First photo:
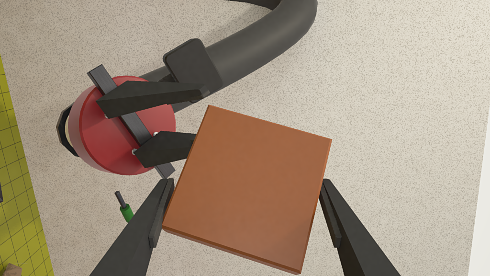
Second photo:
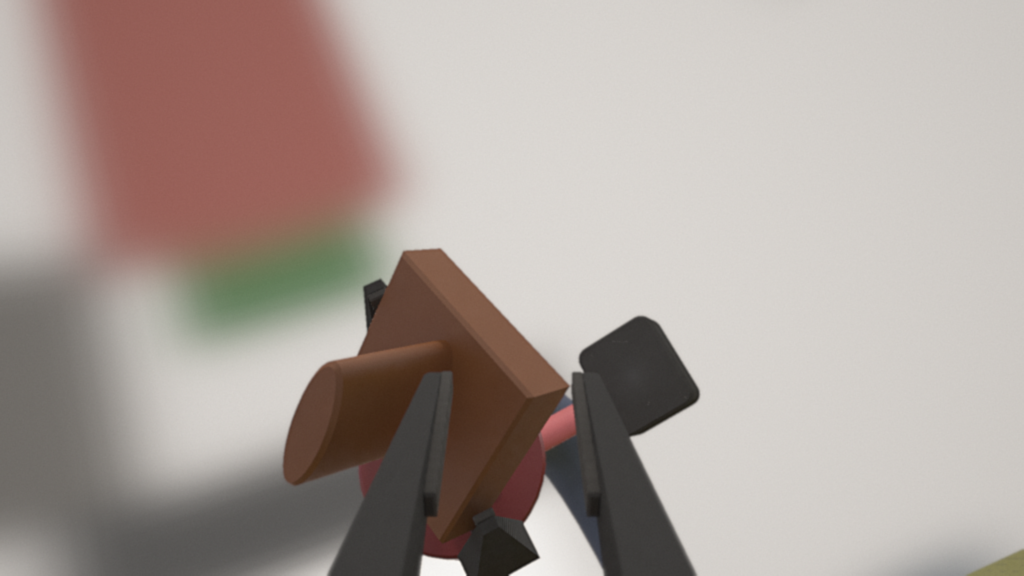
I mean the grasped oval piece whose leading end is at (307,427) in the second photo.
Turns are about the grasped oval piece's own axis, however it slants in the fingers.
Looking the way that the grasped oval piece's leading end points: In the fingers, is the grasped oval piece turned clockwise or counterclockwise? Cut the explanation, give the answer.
Clockwise

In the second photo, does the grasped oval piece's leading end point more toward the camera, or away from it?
Toward

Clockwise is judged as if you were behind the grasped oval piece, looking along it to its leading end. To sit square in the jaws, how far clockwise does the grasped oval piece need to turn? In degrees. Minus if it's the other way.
-17
